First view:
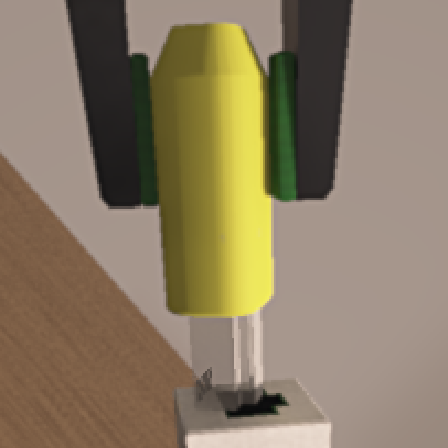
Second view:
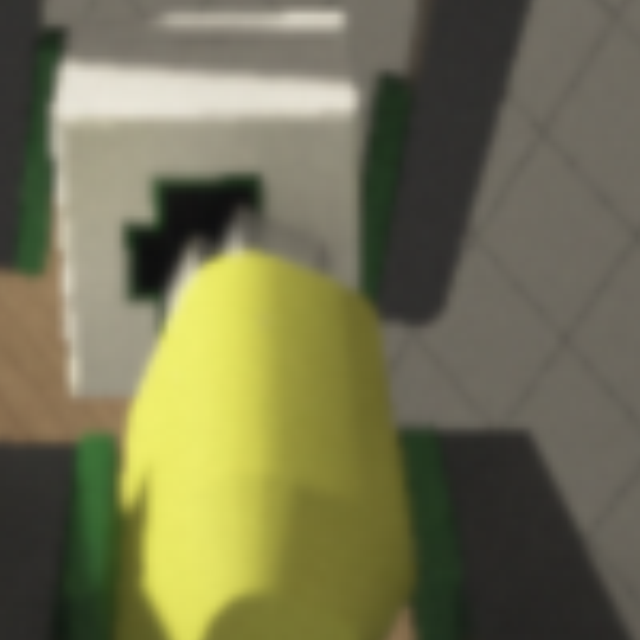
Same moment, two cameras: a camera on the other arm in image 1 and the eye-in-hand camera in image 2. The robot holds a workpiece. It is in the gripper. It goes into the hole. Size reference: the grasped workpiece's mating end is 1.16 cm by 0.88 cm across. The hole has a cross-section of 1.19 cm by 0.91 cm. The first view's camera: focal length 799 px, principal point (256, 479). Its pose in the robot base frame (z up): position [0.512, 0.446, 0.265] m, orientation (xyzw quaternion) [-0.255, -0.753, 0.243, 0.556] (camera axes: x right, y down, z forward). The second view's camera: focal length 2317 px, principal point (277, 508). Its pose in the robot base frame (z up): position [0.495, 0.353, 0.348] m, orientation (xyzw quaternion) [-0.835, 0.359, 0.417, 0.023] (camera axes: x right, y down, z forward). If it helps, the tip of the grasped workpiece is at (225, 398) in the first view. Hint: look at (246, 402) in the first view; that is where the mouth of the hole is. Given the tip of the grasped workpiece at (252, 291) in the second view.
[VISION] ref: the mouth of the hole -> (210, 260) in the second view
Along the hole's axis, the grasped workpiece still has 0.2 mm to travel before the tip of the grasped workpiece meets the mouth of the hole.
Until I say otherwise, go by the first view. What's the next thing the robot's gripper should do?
Turn the workpiece 23.8 degrees anticlockwise, as seen from its back end. Shift the workpiece 3 mm to the right and 2 mm toward the viewer. Then guide it straight in.
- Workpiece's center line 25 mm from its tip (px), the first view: (218, 235)
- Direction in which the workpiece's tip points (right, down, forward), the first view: [0.03, 0.91, 0.41]
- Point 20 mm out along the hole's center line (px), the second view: (208, 382)
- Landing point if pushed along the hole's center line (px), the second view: (252, 290)
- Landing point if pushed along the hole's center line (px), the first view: (225, 399)

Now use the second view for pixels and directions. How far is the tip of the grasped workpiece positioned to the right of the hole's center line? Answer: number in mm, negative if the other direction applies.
3

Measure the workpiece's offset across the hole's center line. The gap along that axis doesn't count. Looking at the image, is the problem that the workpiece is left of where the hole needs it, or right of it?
It's right of it.
